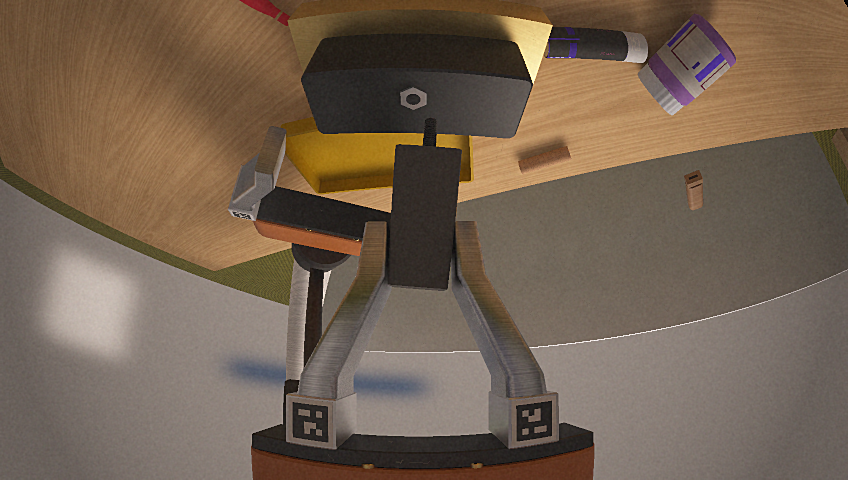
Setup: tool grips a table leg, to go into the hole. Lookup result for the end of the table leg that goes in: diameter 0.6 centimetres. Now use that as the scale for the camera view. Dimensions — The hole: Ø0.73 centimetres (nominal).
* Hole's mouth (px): (413, 99)
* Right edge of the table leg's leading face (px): (437, 121)
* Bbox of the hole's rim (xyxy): [405, 93, 420, 104]
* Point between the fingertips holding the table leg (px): (421, 234)
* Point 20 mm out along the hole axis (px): (411, 127)
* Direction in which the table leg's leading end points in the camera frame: [0.08, -0.98, 0.18]
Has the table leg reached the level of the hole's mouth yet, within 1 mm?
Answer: No
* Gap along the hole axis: 16.4 mm
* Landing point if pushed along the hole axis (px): (431, 98)
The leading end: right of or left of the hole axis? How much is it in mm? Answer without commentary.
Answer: Right, 8.9 mm
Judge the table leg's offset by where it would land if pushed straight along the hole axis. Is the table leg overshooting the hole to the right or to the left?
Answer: right
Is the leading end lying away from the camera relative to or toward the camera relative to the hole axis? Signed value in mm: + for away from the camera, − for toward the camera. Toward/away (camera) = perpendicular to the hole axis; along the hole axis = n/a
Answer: -0.9
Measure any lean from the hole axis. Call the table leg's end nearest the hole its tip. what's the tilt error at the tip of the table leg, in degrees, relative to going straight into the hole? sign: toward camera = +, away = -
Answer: +13°
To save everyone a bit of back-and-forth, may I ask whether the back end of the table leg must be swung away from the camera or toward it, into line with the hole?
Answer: Toward
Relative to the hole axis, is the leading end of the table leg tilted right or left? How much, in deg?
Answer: Right, 3°
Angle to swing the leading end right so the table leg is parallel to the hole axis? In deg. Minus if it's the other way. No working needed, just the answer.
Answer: -3
